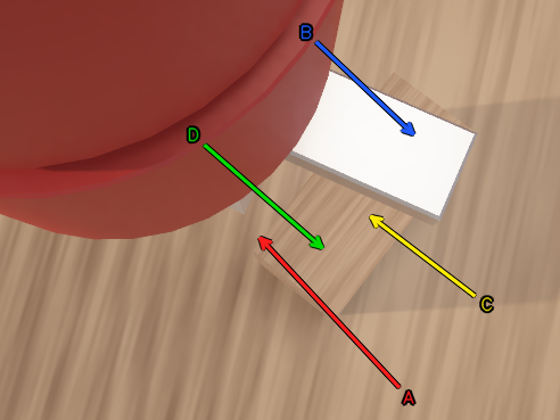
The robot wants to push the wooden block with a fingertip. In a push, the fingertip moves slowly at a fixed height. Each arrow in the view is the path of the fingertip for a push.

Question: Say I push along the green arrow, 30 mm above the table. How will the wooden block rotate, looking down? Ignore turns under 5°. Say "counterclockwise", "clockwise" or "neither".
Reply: counterclockwise
